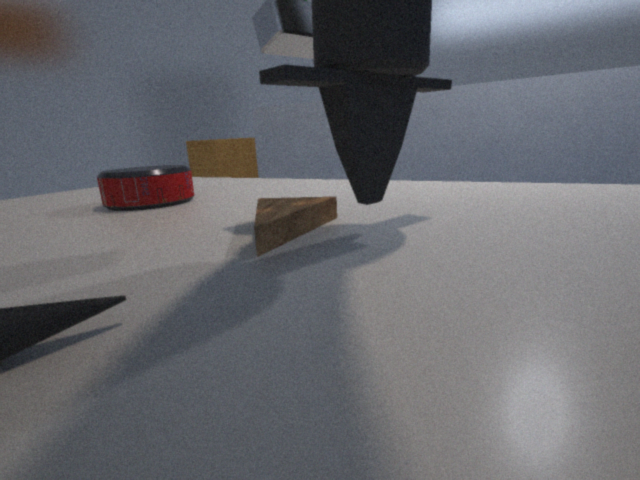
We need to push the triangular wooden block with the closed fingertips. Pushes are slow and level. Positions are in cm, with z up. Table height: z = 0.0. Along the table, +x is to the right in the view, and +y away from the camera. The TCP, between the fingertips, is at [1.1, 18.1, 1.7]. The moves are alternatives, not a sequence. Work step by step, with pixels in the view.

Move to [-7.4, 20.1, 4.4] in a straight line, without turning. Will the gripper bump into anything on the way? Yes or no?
Path of the gripper's tip: [370, 203] to [230, 161]
Height above the table: 1.7 cm to 4.4 cm
Nothing is in the way.
Answer: No

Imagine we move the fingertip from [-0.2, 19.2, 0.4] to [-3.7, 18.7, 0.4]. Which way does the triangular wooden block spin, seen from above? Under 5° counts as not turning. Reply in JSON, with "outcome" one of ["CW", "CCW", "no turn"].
Center of mass: [286, 216]
Path: [347, 220] to [291, 224]
Looking along the push, its line passes 1.0 cm left of the center of mass.
Pushing on the left turns it clockwise.
Answer: {"outcome": "CW"}

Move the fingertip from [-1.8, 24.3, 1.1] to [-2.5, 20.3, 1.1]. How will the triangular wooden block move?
Center of mass: [286, 216]
Path: [321, 198] to [311, 208]
Looking along the push, its line passes 1.5 cm left of the center of mass.
Pushing on the left turns it clockwise.
Answer: It slides, and turns clockwise by about 20° (seen from above).

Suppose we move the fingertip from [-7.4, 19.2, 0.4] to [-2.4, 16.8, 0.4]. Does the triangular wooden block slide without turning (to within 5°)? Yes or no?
Center of mass: [286, 216]
Path: [235, 226] to [312, 231]
Looking along the push, its line passes 1.8 cm right of the center of mass.
Pushing on the right turns it counterclockwise.
Answer: No

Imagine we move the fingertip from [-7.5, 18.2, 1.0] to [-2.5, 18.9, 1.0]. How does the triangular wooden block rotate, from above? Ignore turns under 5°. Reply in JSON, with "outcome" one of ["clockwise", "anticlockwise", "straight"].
Center of mass: [286, 216]
Path: [228, 221] to [310, 214]
Looking along the push, its line passes 1.0 cm right of the center of mass.
Pushing on the right turns it counterclockwise.
Answer: {"outcome": "anticlockwise"}
